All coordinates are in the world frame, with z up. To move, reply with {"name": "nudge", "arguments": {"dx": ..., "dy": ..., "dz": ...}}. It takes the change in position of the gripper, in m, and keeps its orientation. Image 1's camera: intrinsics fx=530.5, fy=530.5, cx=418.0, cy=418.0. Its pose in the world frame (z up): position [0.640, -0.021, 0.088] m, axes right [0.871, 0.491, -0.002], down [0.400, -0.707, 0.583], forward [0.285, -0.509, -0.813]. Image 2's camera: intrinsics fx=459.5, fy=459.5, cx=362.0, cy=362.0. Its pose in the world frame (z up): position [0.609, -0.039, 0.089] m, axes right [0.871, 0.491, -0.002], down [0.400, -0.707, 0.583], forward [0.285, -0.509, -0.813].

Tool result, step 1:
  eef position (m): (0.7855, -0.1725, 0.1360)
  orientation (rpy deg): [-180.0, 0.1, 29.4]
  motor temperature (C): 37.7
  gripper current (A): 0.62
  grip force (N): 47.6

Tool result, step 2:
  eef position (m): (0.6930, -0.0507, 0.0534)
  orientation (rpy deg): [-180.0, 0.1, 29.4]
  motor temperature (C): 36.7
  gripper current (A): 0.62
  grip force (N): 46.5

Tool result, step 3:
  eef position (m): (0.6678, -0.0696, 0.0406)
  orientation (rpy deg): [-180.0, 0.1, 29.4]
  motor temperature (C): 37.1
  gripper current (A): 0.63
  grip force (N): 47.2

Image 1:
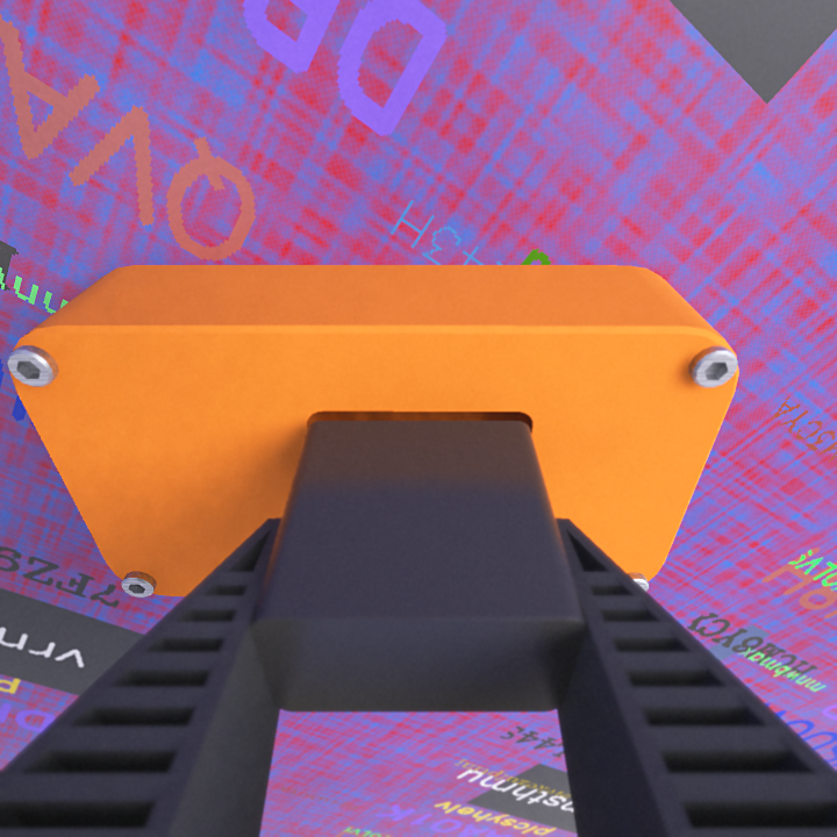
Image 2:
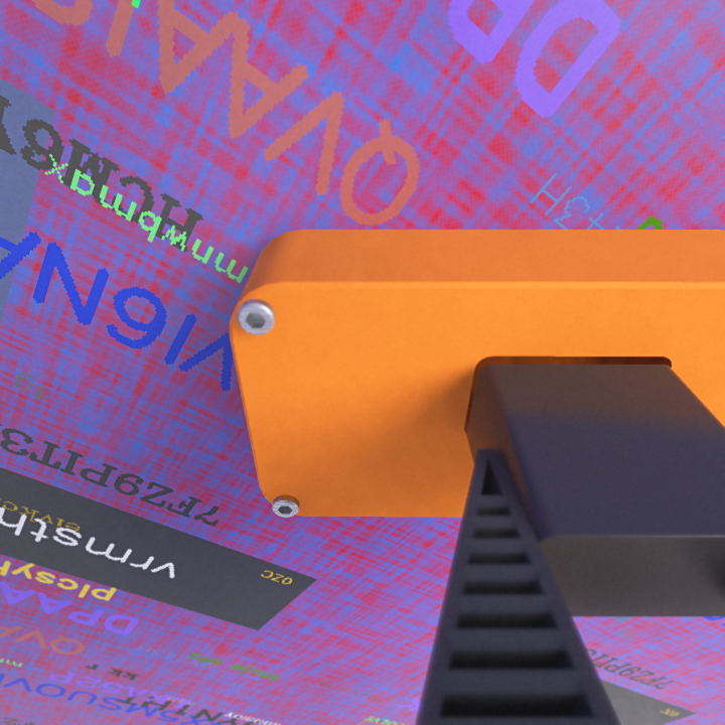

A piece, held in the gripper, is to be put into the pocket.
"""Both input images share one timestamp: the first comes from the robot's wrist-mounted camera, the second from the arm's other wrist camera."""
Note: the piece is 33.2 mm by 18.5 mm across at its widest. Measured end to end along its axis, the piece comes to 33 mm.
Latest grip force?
47.2 N

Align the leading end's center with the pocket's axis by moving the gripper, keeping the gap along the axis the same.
{"name": "nudge", "arguments": {"dx": 0.0001, "dy": 0.0003, "dz": 0.0000}}

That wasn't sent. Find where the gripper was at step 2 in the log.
(0.6930, -0.0507, 0.0534)

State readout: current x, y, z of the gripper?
(0.6678, -0.0696, 0.0406)
